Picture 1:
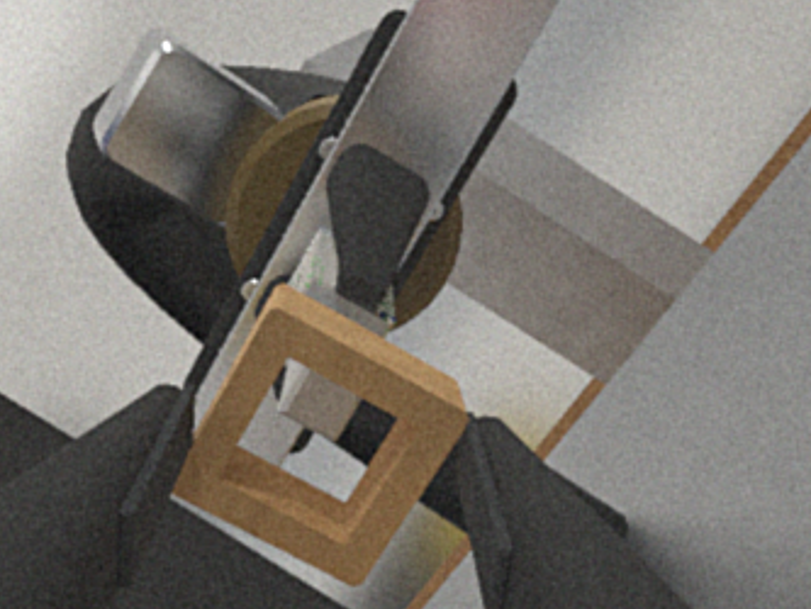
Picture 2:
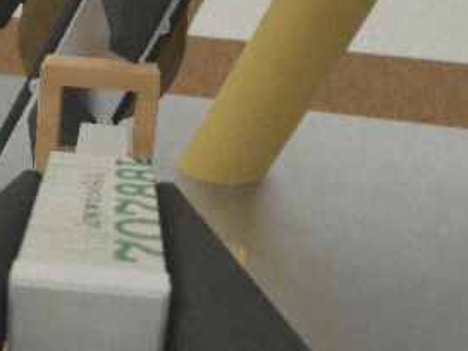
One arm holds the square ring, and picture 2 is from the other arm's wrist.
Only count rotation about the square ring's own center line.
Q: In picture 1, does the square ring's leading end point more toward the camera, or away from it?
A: away

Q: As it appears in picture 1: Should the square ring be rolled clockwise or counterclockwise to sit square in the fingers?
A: counterclockwise
